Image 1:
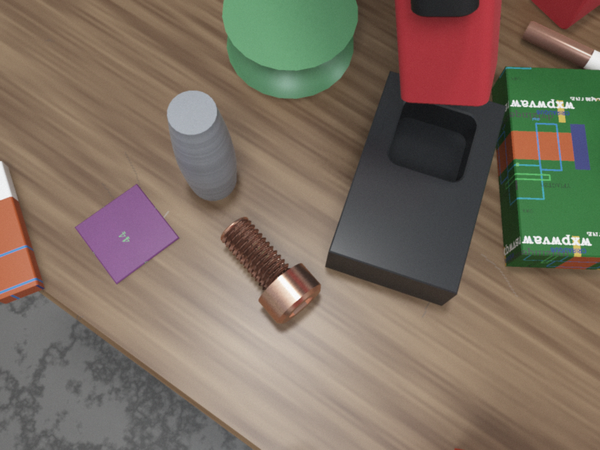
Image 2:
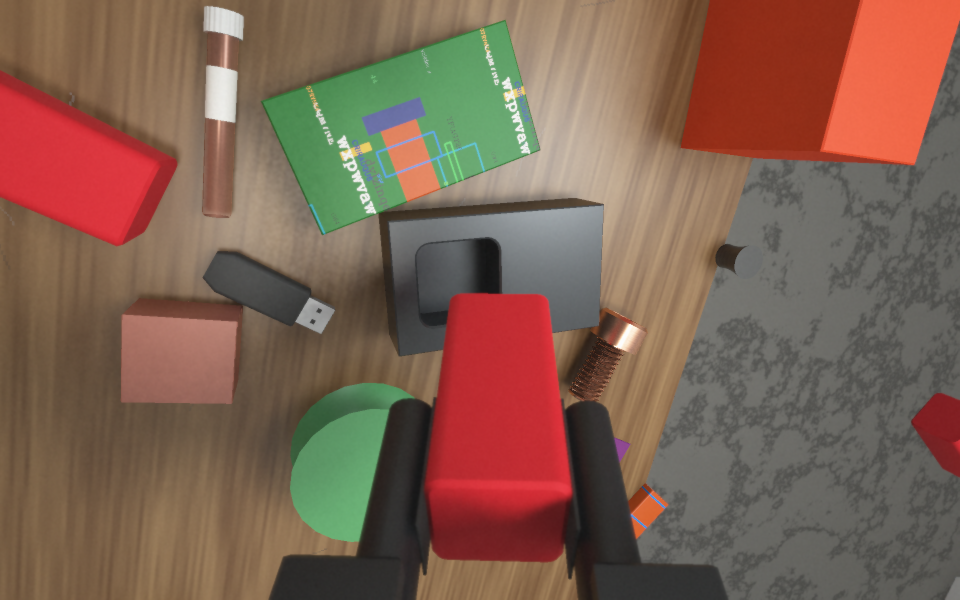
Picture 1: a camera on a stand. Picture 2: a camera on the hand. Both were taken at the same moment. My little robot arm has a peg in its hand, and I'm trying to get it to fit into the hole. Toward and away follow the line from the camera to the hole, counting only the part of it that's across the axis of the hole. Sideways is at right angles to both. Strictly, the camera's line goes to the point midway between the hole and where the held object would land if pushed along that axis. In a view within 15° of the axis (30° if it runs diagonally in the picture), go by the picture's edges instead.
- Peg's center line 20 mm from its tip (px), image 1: (449, 32)
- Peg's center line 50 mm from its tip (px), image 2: (497, 457)
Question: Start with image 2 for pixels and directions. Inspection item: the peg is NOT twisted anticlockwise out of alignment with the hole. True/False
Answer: False
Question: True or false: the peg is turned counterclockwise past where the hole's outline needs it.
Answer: True
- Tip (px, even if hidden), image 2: (498, 330)
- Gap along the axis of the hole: 4.45 cm
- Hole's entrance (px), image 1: (433, 138)
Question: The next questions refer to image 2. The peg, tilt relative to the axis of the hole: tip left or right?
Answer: Right
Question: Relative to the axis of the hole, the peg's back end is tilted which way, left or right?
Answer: Left
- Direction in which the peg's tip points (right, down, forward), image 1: [0.18, 0.67, 0.72]
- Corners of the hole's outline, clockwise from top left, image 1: (406, 95), (479, 117), (461, 183), (385, 160)
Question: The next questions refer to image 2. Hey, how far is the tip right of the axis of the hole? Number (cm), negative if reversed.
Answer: 0.03
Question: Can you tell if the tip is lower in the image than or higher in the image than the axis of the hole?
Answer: Lower
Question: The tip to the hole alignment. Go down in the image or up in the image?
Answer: Up
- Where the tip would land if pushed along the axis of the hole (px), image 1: (423, 135)
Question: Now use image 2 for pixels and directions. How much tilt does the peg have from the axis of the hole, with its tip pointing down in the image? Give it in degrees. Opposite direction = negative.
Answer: -19
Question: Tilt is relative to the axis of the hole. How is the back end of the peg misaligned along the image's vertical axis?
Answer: Tilted down
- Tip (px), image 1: (449, 81)
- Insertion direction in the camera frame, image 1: [-0.01, 0.31, 0.95]
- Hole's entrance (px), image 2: (460, 283)
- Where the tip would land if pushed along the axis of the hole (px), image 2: (461, 293)
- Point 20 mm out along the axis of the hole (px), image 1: (444, 116)
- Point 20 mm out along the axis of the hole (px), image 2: (475, 297)
